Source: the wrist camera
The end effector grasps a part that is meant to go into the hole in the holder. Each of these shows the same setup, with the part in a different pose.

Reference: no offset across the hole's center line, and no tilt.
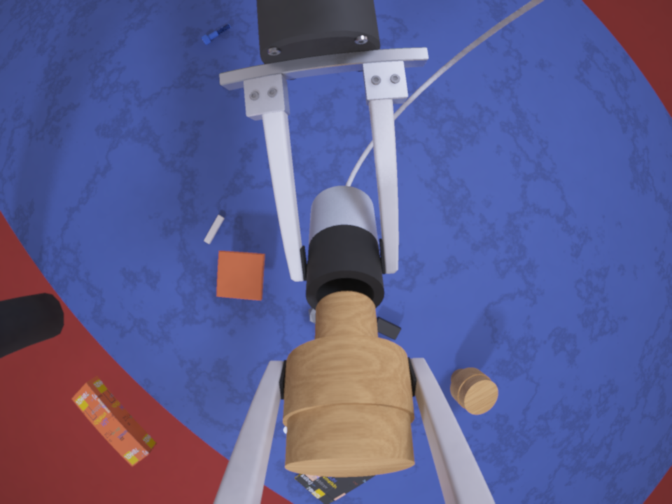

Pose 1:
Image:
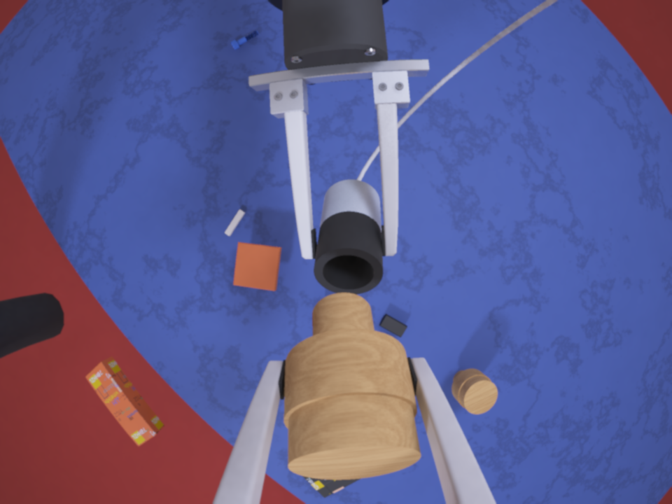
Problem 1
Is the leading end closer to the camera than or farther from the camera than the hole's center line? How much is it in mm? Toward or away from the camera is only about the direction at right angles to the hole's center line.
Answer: 6 mm closer

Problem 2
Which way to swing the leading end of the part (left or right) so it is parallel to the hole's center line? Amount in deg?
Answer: 7° right

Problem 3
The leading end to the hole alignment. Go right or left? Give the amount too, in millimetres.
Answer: 2 mm right
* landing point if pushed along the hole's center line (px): (344, 264)
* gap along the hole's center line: 27 mm

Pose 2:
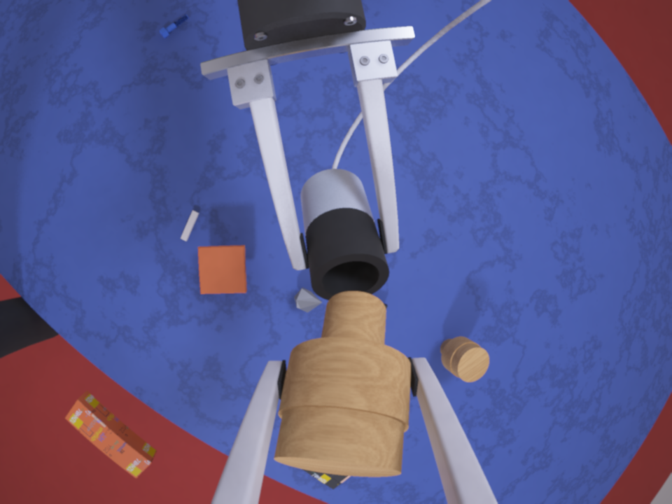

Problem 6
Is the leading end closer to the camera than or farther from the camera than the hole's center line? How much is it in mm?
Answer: 3 mm farther

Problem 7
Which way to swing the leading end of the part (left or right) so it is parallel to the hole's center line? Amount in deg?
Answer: 15° left
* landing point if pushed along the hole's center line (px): (351, 284)
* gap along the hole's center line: 12 mm

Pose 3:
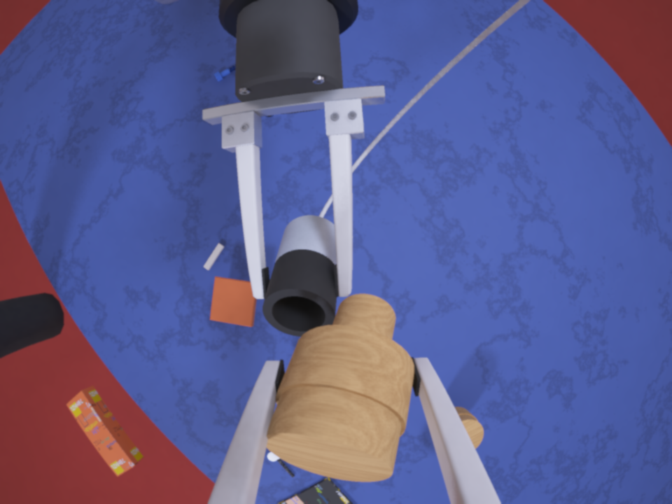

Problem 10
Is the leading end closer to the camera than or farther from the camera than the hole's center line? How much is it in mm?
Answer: 12 mm closer

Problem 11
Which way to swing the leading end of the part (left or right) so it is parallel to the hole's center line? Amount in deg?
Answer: 11° left

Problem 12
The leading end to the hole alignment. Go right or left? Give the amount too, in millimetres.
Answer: 30 mm left
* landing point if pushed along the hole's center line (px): (367, 303)
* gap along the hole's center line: 6 mm

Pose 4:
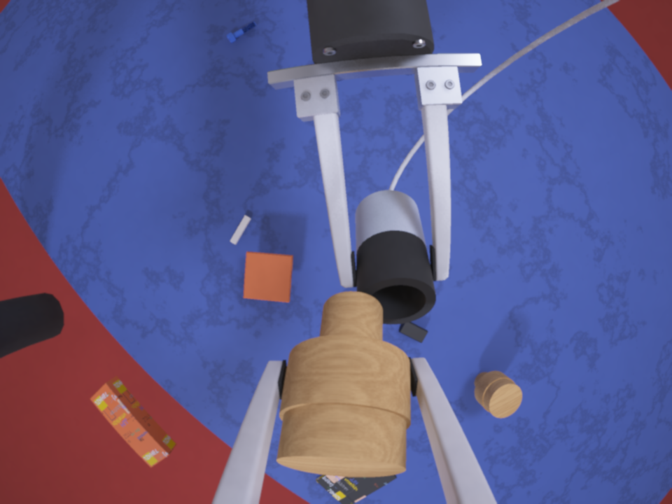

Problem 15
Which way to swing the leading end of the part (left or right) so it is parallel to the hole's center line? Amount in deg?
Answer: 3° left

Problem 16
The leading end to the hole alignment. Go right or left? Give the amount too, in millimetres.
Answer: 18 mm right
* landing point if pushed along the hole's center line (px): (352, 303)
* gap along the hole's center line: 3 mm

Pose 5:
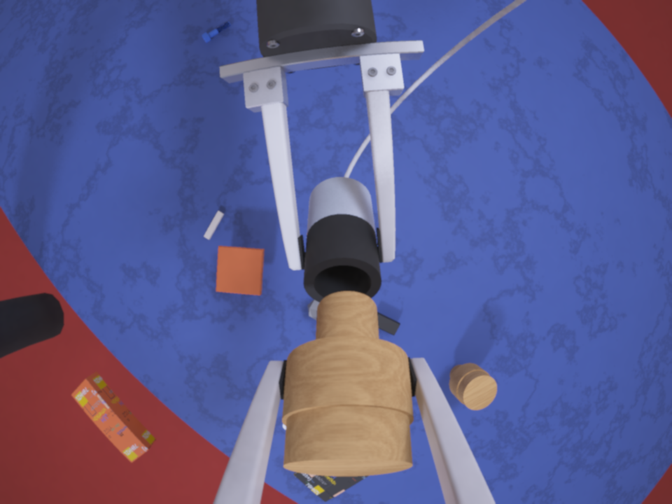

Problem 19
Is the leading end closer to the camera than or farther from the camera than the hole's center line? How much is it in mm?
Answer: 2 mm farther

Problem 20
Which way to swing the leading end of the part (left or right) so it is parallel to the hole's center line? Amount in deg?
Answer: 1° left

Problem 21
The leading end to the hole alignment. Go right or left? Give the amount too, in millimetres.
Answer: 2 mm left
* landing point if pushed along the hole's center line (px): (346, 286)
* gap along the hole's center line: 11 mm

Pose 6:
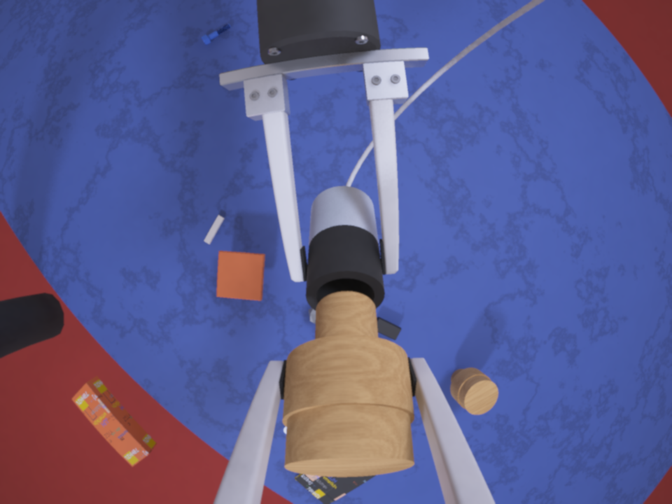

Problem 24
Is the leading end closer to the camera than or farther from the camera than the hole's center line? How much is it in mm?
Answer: 0 mm

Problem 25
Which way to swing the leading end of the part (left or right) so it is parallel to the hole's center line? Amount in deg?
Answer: 0°

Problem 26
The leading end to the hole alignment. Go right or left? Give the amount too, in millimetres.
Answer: 0 mm
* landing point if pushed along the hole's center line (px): (345, 296)
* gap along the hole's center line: 6 mm

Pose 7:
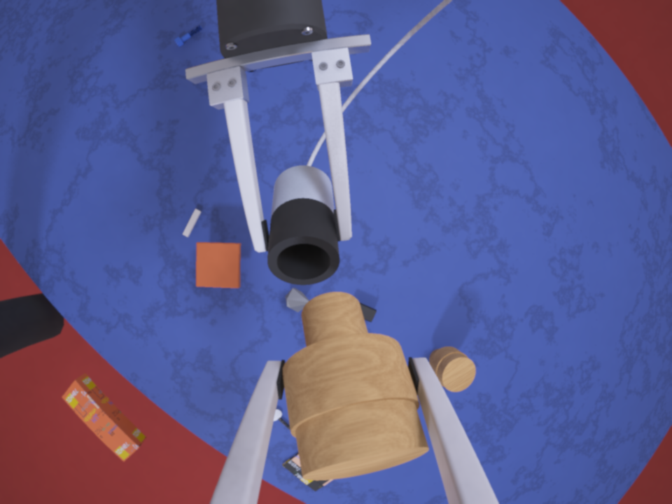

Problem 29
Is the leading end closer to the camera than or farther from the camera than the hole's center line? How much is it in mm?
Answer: 0 mm

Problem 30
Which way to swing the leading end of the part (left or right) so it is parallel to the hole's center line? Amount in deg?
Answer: 7° right

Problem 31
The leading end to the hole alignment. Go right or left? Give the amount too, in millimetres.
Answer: 11 mm left
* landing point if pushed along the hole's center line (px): (326, 261)
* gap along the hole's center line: 27 mm
